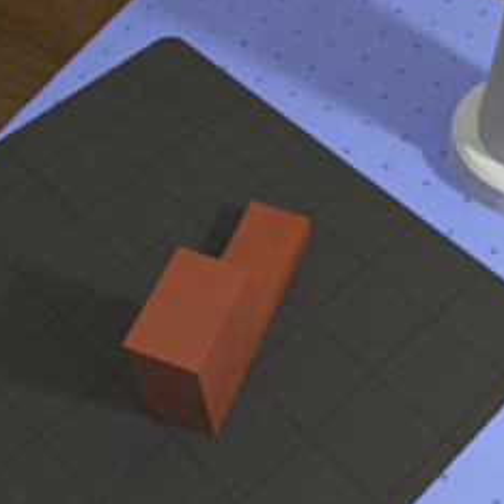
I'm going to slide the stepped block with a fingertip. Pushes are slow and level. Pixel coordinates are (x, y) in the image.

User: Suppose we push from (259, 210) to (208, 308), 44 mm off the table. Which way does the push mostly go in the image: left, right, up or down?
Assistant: down

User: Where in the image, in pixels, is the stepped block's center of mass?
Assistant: (212, 325)

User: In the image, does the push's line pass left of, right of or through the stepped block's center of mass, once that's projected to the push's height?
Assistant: Through it

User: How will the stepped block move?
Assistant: It slides along with almost no turn.
